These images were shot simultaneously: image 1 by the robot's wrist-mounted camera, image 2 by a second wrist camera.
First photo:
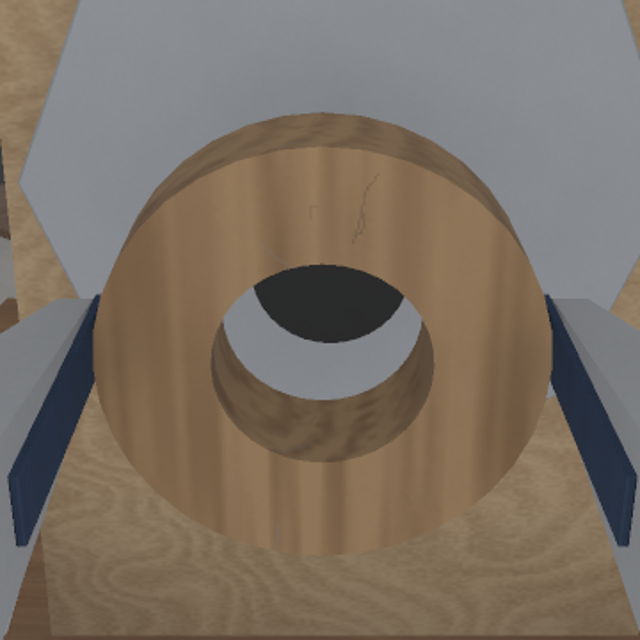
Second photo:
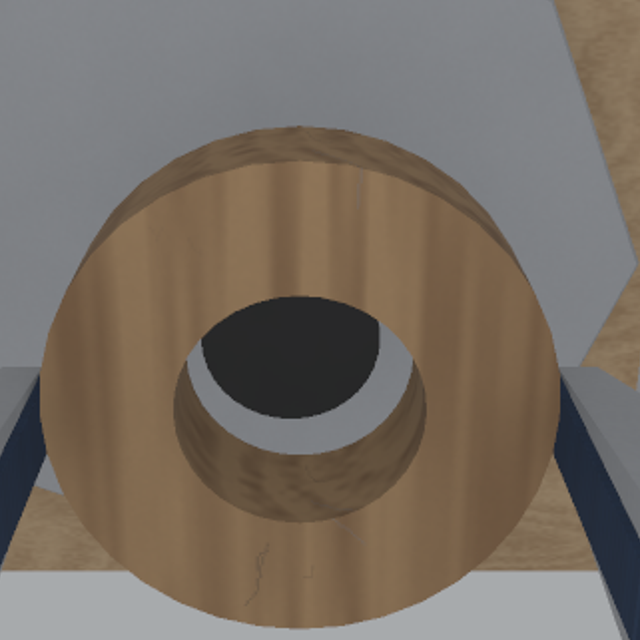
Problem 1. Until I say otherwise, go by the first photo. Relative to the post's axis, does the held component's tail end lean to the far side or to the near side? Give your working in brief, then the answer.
If it were straight, the held component would be seen about 24° from end-on
It's seen about 26° from end-on
Its tail end leans 26 - 24 = 2° to the far side, so its leading end points to the near side
Answer: far side

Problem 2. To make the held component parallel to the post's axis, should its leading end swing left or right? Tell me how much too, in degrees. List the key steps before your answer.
Leading end at [322, 312]
10 mm back along its center line: [322, 351]
If it were straight, that would be at [322, 348]
The difference has a component of 0.1 px left
At about 8.95 px/mm, that's 0.1 / 8.95 = 0.0 mm
Its tail end leans asin(0.0 / 10) = 0° that way
Answer: 0 deg

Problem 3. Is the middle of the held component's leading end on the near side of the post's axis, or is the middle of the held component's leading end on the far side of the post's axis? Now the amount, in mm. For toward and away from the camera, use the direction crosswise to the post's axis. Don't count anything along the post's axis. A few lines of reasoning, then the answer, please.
The first photo: leading end at [322, 312], post at [330, 270]
The second photo: leading end at [299, 354], post at [290, 340]
Let g be the gap along the axis, d the offset away from the first photo's camera, and s the offset to the right in the first photo
s ≈ -1.1 mm
In the first photo it looks 5.0 mm out along the axis: 0.36 g + 0.93 d + 0.01 s = 5.0
In the second photo it looks 1.5 mm out along the axis: 0.44 g - 0.9 d + 0.03 s = 1.5
Solving: g = 8.1 mm, d = 2.3 mm
Answer: 2.3 mm to the far side

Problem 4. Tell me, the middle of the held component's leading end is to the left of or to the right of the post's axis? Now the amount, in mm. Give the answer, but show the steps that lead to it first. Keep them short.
Leading end at [322, 312], post at [330, 270]
Gap along the axis ≈ 8.1 mm
Pushed straight on, it lands at [322, 286]
Its miss has a component of 8.5 px left
Scale that way ≈ 7.82 px/mm
Offset = 8.5 / 7.82 = 1.1 mm
Answer: 1.1 mm left
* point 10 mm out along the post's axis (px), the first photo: [331, 300]
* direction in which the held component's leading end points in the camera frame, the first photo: [0.00, -0.36, 0.93]
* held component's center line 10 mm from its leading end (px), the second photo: [299, 396]
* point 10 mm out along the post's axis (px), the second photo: [289, 381]
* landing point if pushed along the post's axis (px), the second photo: [299, 322]
